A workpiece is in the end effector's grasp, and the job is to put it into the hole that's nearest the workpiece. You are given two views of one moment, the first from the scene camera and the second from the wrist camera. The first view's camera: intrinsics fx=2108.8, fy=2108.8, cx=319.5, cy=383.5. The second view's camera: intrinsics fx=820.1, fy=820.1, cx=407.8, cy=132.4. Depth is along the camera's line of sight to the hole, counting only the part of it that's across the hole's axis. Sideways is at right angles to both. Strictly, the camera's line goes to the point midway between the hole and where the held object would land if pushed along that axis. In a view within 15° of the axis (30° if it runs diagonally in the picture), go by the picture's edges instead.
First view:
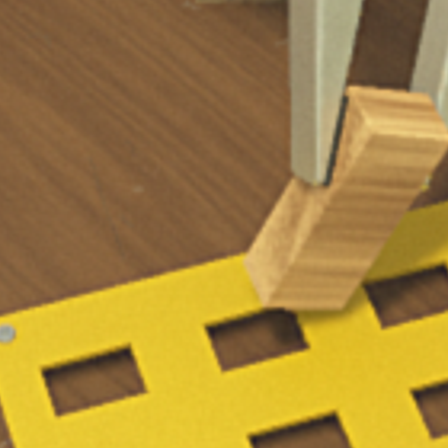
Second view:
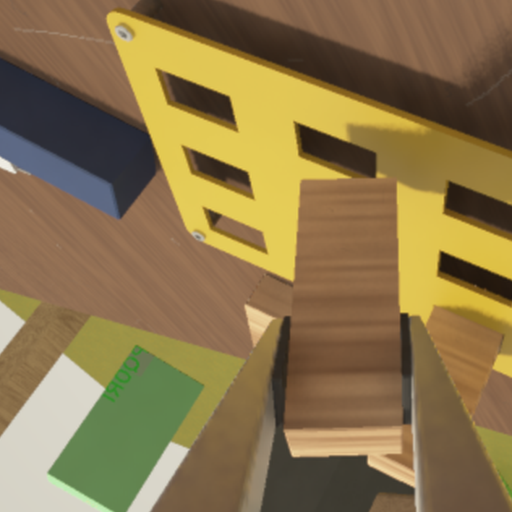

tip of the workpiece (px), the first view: (291, 286)
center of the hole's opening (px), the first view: (256, 336)
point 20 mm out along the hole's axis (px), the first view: (257, 283)
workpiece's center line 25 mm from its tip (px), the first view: (340, 209)
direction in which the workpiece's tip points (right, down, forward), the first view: [-0.43, 0.64, 0.63]
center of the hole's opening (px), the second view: (335, 154)
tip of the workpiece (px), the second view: (350, 195)
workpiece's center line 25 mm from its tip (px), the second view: (348, 297)
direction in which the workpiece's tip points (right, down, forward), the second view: [-0.03, -0.78, 0.63]
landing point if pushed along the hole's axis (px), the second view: (371, 160)
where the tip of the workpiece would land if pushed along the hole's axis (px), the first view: (290, 314)
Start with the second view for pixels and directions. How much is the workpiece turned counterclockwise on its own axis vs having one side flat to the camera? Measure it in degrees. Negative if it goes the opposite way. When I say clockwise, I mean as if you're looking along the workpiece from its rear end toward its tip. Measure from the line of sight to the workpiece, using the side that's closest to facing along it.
4
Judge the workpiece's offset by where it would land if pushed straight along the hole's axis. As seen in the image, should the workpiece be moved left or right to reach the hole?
Left
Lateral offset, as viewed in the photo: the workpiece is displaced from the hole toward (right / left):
Right
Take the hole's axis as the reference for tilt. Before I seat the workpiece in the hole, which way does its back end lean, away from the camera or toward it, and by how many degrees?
Toward the camera, by 11 degrees.
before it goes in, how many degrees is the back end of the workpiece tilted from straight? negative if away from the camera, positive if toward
+11°
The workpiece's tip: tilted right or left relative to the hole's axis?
left
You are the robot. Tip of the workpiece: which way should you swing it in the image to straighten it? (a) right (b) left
a
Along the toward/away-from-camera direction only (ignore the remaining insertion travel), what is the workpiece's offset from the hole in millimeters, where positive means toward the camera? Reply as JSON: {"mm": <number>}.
{"mm": 6.3}
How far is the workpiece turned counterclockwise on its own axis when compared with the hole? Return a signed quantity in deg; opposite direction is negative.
1
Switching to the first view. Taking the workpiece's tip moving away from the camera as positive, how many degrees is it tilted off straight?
-11°
